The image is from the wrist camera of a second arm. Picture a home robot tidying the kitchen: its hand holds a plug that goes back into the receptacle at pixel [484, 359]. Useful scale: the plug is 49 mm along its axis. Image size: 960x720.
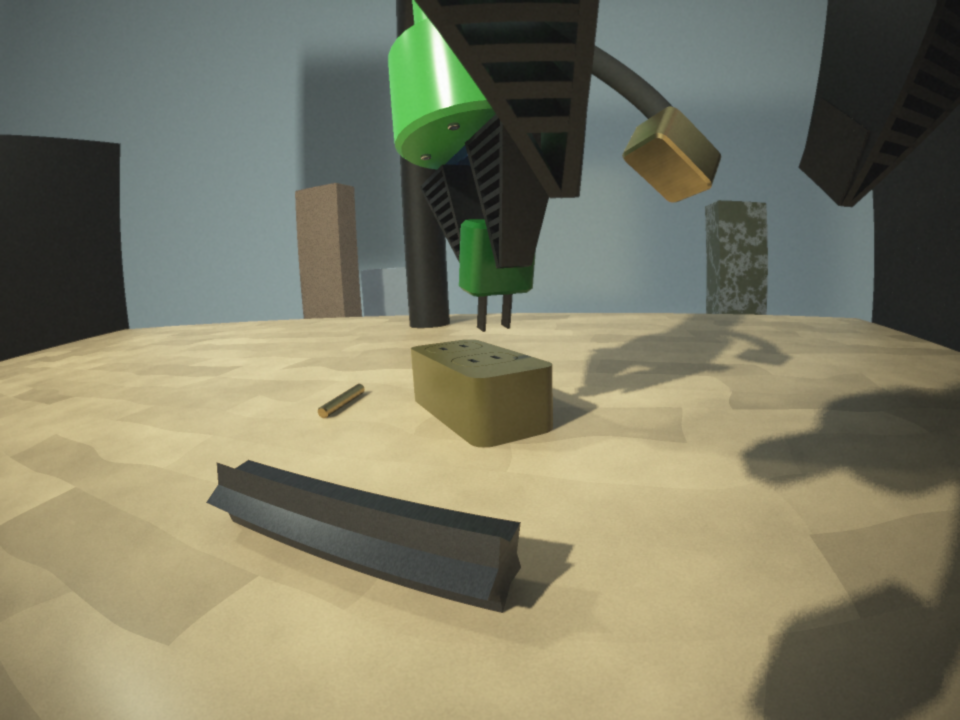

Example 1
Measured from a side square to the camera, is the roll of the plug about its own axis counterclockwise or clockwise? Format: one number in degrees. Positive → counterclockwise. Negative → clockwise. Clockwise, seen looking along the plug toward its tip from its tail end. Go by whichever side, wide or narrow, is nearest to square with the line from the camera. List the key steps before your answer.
Across its tip, its midline runs from [479, 330] to [506, 327]
Square to the camera, that would run from [478, 327] to [508, 329]
So it's rolled about 29° counterclockwise
So: 29
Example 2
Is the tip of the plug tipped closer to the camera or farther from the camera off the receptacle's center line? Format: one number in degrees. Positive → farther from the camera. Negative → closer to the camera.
11
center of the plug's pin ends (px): [493, 328]
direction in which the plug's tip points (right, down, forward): [-0.05, 0.92, 0.39]
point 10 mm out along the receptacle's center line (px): [483, 339]
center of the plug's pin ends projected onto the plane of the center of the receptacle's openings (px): [495, 365]
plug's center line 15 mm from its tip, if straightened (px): [492, 296]
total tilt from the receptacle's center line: 12°
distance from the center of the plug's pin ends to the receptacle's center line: 16.2 mm
